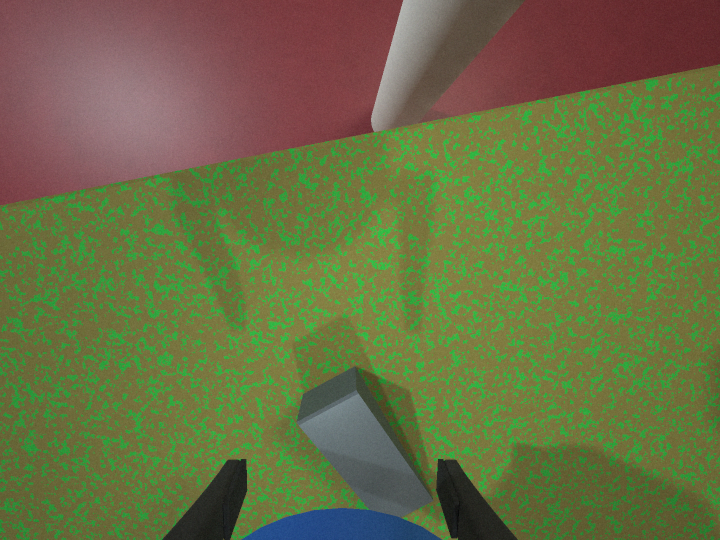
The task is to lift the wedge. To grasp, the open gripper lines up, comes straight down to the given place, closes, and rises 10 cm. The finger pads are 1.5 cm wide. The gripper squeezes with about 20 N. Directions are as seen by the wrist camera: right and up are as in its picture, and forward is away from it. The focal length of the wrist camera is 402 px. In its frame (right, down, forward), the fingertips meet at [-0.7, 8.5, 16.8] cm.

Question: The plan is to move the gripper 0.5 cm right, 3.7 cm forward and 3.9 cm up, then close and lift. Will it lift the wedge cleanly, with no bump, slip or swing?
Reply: No.

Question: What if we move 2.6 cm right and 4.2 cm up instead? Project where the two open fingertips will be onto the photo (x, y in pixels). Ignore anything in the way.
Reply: [309, 373] and [498, 375]

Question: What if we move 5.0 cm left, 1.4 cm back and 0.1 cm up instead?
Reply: [104, 489] and [314, 489]

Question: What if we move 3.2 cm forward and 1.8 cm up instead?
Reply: [265, 405] and [424, 406]

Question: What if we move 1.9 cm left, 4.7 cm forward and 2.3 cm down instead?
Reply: [236, 473] and [385, 473]
